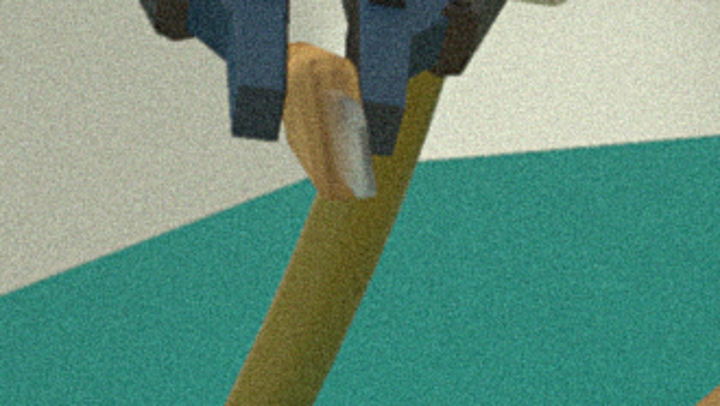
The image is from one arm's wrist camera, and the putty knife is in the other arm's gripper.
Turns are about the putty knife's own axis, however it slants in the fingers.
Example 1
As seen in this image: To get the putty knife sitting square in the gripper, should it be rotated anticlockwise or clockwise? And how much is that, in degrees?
16° clockwise
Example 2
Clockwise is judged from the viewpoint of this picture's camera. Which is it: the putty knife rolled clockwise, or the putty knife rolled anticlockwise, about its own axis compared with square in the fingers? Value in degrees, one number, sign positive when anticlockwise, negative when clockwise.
16
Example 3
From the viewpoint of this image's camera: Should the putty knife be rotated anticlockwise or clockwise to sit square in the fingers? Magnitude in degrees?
16° clockwise
